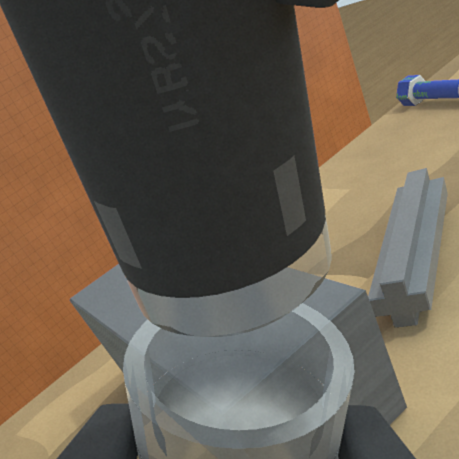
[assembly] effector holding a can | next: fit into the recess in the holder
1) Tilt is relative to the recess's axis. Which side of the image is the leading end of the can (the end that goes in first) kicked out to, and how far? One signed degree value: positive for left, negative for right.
-14°
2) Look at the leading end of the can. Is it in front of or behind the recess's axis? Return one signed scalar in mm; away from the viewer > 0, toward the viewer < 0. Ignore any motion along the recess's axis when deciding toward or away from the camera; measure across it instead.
1.9
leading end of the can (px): [235, 281]
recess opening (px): [239, 356]
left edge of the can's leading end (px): [157, 297]
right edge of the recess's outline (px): [333, 357]
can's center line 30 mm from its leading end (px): [161, 33]
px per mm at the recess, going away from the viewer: 4.7
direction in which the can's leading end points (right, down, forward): [0.22, 0.73, 0.65]
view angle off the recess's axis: 47°
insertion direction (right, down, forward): [-0.02, 0.75, 0.67]
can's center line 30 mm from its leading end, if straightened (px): [236, 24]
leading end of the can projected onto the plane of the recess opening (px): [235, 348]
